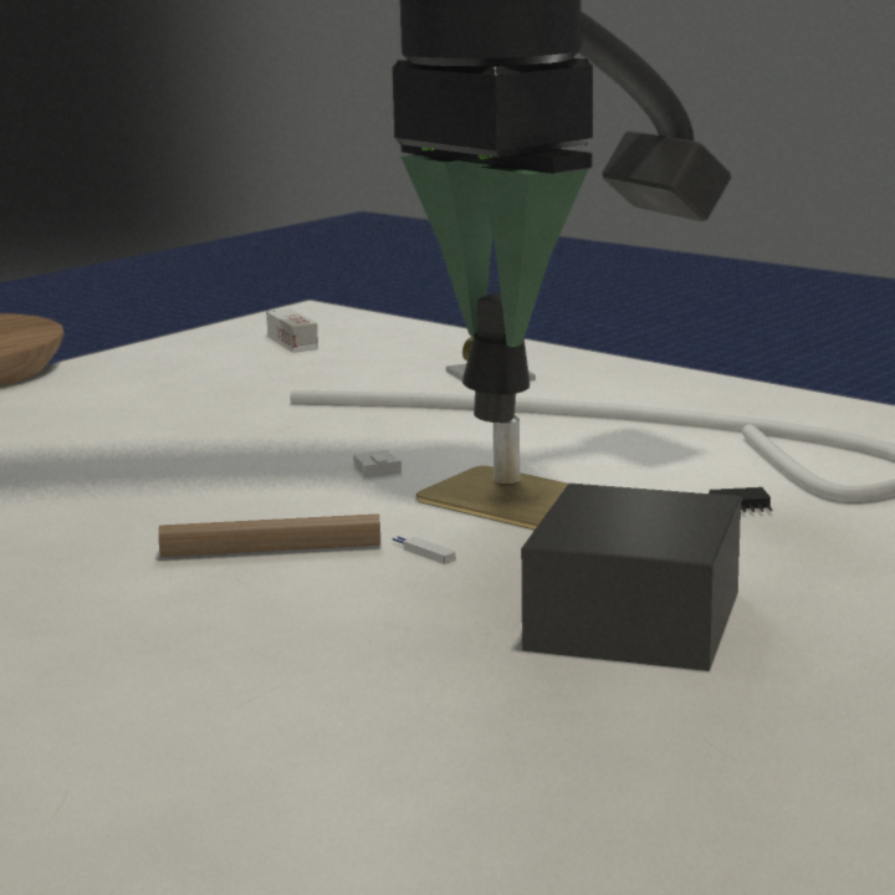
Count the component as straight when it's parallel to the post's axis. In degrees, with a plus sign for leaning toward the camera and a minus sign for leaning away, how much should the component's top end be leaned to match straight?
-4°
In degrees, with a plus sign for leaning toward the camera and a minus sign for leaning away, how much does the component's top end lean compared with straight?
+4°
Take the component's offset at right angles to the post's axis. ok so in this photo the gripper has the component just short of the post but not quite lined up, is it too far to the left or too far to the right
too far to the left
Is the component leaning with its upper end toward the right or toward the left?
Its upper end is leaning toward the right.
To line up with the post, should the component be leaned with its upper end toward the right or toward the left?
Its upper end should be leaned toward the left.
